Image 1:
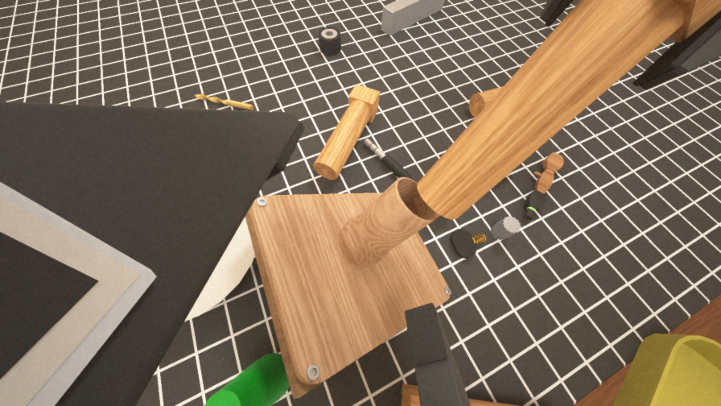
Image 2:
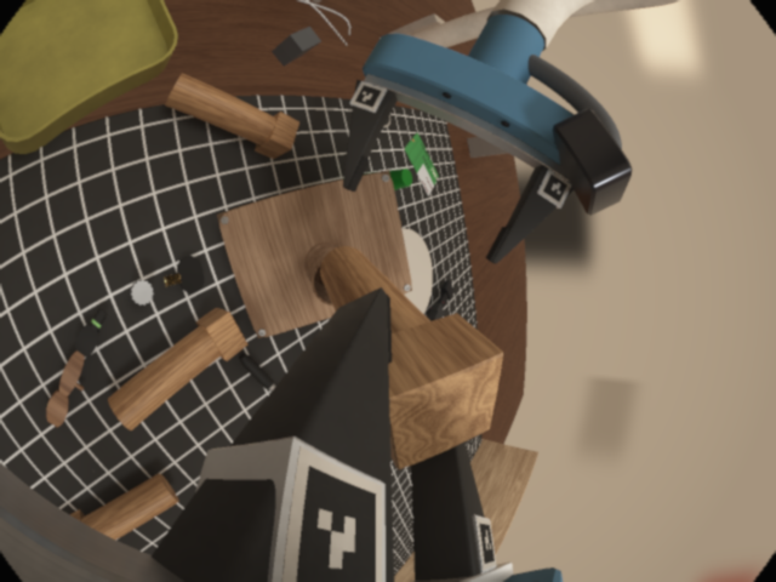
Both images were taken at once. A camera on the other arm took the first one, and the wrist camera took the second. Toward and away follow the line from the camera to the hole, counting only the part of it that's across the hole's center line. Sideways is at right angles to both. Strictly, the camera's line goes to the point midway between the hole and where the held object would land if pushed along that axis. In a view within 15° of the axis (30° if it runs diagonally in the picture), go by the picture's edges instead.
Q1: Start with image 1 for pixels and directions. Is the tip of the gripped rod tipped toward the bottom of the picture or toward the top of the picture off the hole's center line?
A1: Down
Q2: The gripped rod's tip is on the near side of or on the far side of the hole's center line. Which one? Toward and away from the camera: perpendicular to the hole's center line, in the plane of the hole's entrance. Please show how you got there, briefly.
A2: Image 1: tip at (438,199), hole at (416,198)
Image 2: tip at (344,269), hole at (337,281)
Let g be the gap along the axis, d the offset away from image 1's camera, and s the offset downward in image 1
s ≈ 7.0 mm
In image 1 it looks 7.7 mm out along the axis: 0.88 g + 0.47 d - 0.01 s = 7.7
In image 2 it looks 6.3 mm across the axis (right is positive): -1.0 d - 0.02 s = 6.3
Solving: g = 12.3 mm, d = -6.4 mm
So: Near side
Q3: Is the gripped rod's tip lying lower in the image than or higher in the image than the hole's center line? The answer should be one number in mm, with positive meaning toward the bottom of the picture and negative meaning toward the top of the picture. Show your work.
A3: Tip at (438,199), hole at (416,198)
Gap along the axis ≈ 12.3 mm
Pushed straight in, it lands at (420,212)
Its miss has a component of 13.2 px toward the bottom of the picture
Scale that way ≈ 1.87 px/mm
Offset = 13.2 / 1.87 = 7.1 mm
So: 7.1
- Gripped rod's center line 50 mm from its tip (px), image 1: (527,111)
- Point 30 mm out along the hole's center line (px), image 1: (460,162)
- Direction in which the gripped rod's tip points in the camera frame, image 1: [-0.49, 0.65, 0.58]
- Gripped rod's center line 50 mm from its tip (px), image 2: (372,311)
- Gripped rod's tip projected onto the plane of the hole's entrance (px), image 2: (340,265)
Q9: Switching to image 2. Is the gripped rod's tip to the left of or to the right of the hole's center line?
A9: Right
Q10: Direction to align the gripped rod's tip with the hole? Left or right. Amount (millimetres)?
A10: Left, 2.2 mm
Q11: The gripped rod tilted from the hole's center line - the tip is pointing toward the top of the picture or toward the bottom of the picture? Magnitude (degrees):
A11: Up, 7 degrees
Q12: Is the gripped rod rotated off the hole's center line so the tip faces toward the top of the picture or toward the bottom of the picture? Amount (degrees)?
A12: Up, 7 degrees
